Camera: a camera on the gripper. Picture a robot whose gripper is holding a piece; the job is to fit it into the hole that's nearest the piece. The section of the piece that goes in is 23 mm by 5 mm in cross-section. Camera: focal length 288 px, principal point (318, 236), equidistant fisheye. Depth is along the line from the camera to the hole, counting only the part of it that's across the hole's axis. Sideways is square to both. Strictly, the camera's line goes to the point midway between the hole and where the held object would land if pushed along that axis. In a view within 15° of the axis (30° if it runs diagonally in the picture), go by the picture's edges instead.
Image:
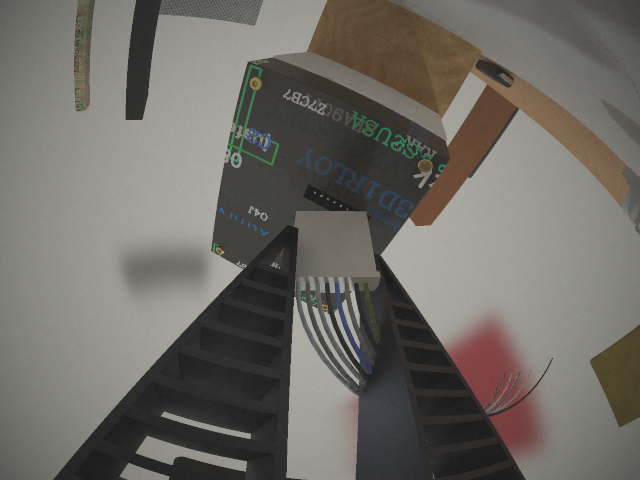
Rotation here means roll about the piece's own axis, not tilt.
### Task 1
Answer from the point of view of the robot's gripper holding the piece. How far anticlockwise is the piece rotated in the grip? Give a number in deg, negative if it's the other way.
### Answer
+22
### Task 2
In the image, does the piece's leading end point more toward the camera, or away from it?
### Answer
Away
